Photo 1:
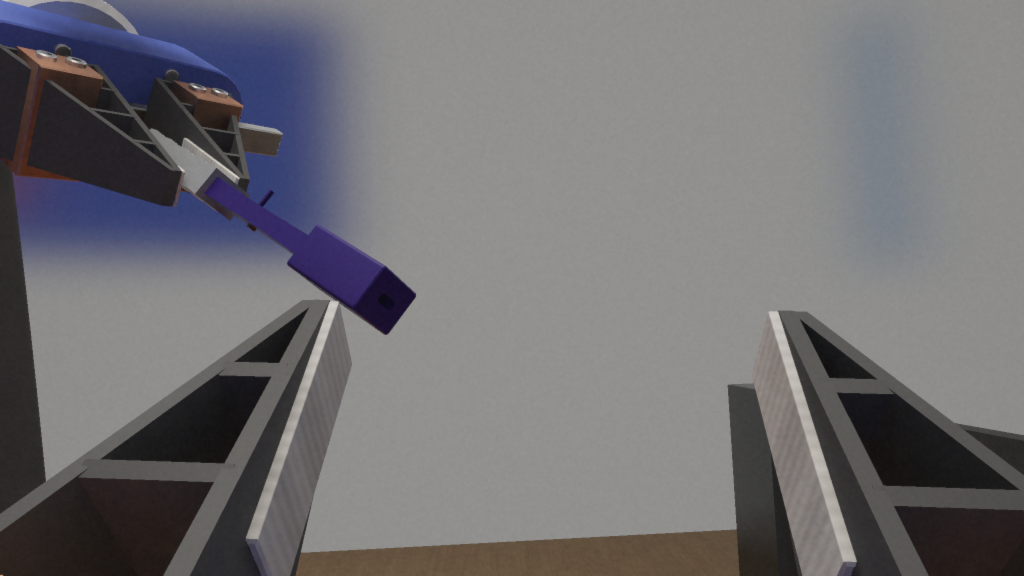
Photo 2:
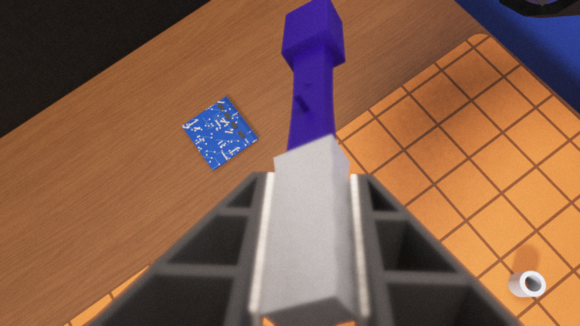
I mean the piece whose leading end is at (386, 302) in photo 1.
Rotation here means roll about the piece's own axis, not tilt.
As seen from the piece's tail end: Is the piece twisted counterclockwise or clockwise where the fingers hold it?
Counterclockwise

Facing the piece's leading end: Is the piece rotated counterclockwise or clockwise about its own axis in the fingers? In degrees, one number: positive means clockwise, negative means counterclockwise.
29

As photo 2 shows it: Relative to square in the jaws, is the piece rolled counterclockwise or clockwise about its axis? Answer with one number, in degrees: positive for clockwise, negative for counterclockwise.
-29
